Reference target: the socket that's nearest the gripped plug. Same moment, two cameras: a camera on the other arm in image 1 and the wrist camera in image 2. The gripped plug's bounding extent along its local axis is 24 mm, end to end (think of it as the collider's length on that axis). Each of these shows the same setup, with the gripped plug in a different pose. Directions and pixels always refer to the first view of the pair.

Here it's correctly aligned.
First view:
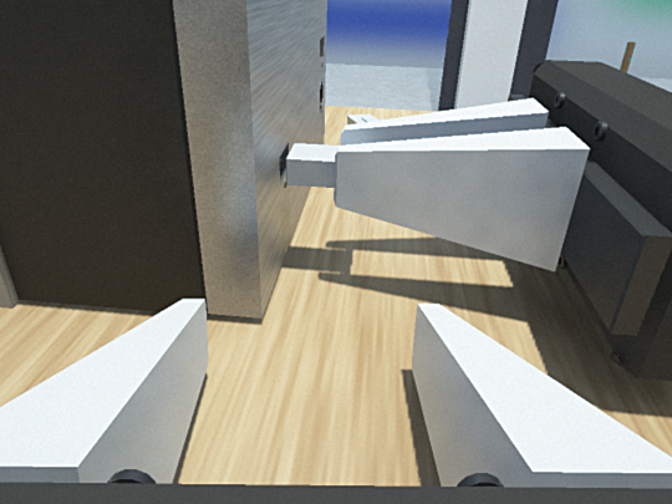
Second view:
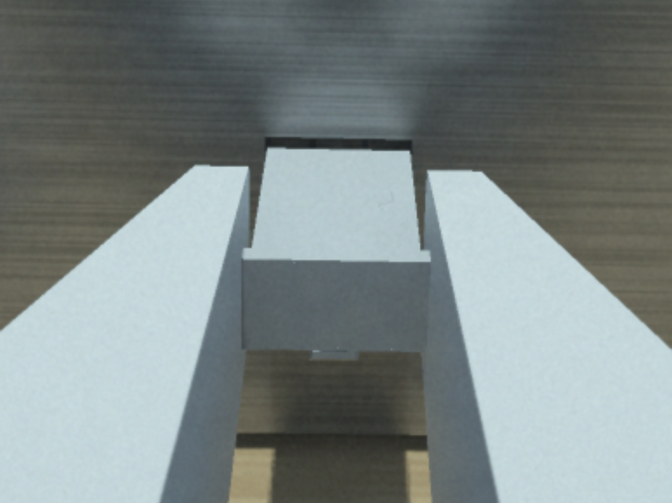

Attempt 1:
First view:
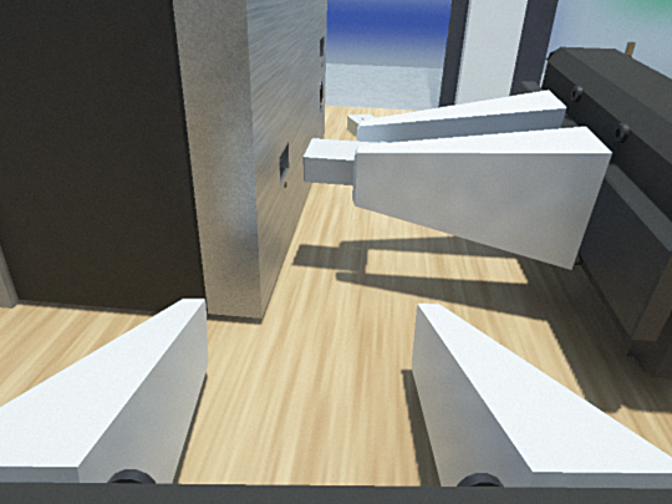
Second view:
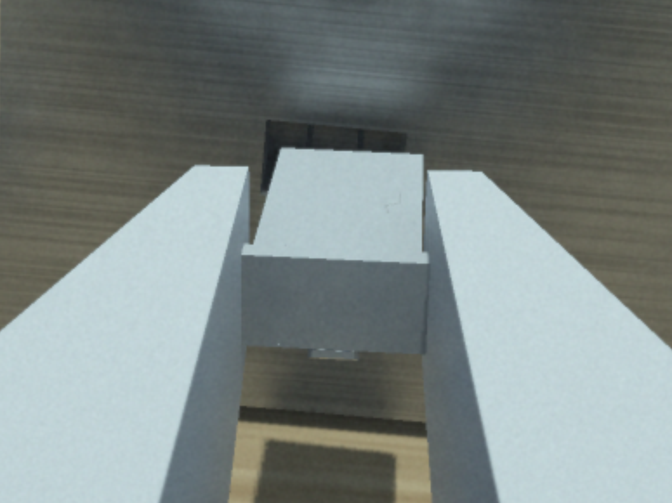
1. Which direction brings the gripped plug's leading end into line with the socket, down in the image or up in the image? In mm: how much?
2 mm down

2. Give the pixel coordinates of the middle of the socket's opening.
(284, 163)

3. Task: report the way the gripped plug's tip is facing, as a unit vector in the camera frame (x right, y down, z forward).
[-0.99, -0.09, 0.12]

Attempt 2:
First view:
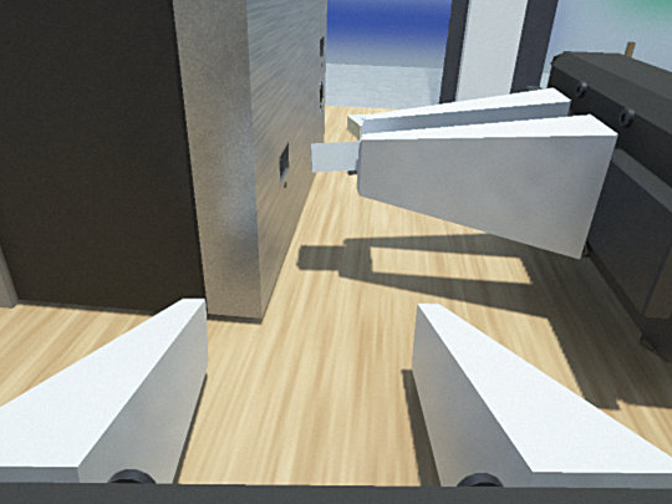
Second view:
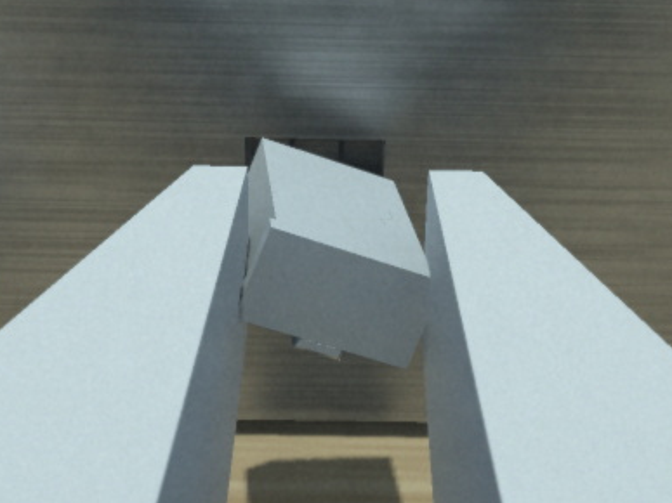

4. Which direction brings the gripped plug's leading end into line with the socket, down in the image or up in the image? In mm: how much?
2 mm down

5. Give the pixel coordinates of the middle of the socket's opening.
(284, 163)

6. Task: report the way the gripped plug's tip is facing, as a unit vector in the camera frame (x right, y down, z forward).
[-1.00, 0.05, 0.01]

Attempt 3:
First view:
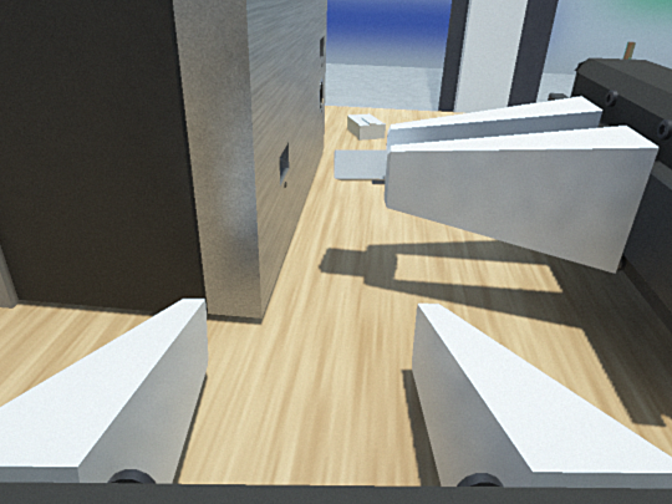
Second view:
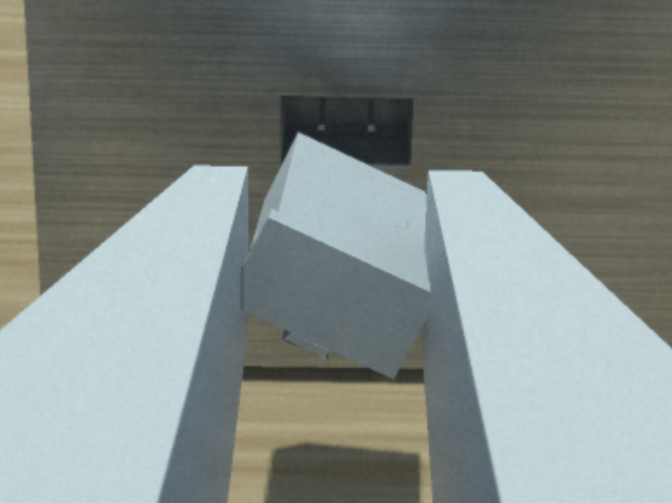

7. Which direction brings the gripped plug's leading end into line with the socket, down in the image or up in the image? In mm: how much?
0 mm

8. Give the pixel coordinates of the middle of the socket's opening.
(284, 163)

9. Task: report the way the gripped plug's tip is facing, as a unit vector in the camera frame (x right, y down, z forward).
[-0.99, -0.02, 0.16]

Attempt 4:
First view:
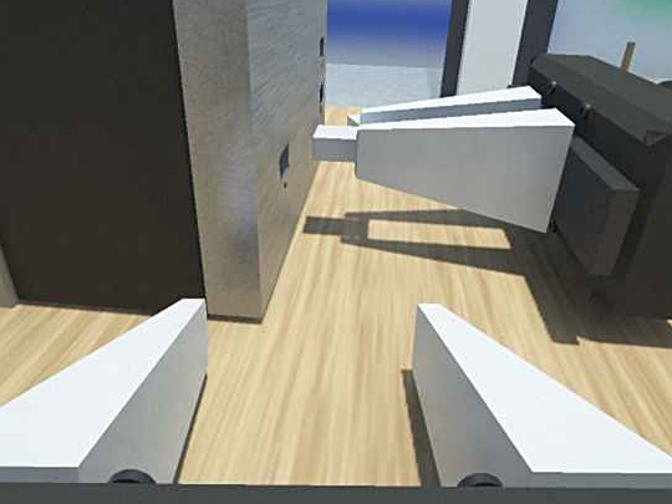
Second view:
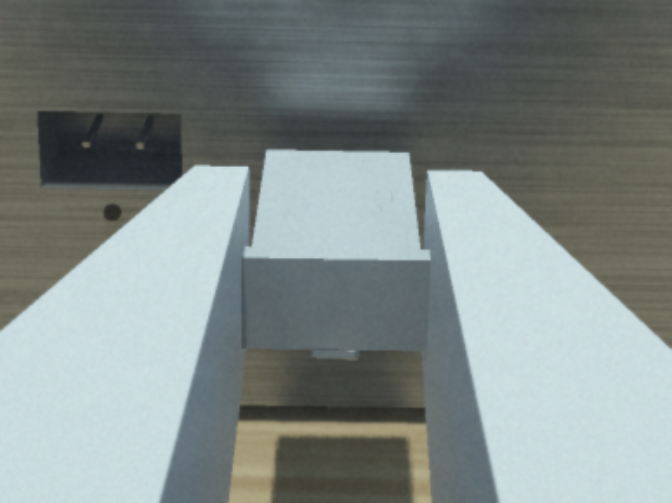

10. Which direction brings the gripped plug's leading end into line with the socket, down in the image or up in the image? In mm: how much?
8 mm down

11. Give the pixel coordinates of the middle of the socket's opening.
(284, 163)

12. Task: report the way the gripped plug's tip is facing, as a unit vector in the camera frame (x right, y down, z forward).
[-0.99, -0.06, 0.09]
